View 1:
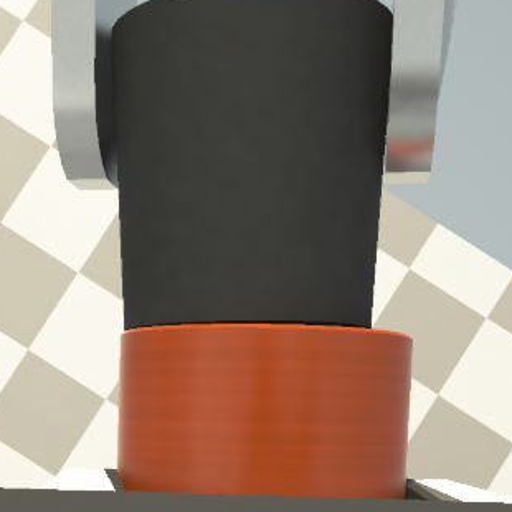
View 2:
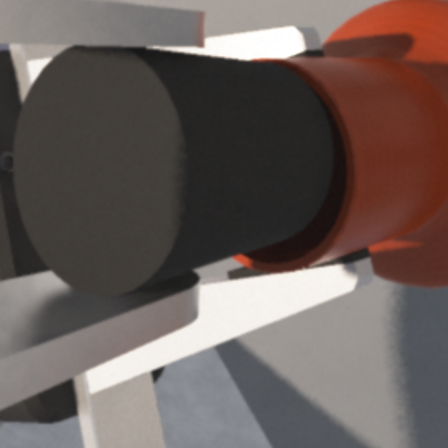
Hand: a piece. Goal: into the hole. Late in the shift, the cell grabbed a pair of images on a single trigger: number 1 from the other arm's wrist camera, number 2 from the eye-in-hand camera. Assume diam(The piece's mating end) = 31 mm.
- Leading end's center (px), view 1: [245, 330]
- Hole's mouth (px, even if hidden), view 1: [264, 335]
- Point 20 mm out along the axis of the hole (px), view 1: [271, 165]
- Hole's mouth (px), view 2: [264, 165]
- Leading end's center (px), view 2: [257, 151]
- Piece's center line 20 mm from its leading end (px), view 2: [170, 160]
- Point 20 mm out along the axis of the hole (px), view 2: [178, 179]
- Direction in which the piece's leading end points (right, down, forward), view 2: [0.57, 0.00, 0.82]
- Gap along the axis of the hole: 0.5 mm
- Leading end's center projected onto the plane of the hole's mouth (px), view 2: [259, 151]
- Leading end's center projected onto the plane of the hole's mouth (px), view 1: [245, 334]
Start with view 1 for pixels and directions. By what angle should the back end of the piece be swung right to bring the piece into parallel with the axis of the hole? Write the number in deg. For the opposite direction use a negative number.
1.3
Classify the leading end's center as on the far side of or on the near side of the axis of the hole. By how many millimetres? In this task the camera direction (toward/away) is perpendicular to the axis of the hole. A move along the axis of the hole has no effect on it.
Near side, 0.9 mm
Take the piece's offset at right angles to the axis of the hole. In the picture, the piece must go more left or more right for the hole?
More right
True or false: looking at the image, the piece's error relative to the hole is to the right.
False
